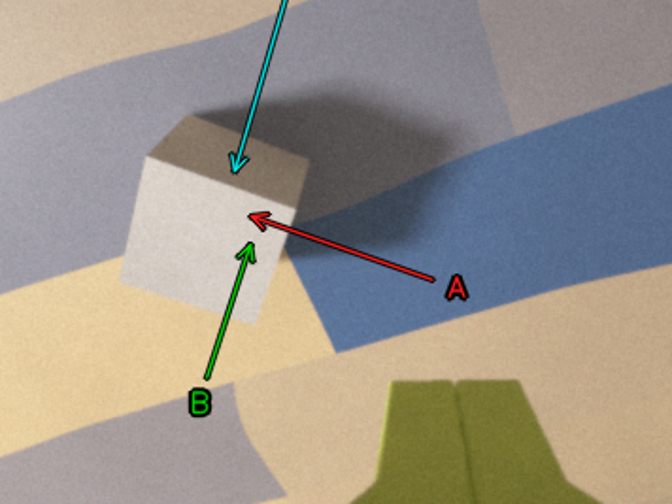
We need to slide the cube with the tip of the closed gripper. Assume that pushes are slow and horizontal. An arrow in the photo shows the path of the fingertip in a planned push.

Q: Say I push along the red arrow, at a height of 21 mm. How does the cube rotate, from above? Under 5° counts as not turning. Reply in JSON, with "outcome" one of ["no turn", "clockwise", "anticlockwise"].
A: {"outcome": "anticlockwise"}
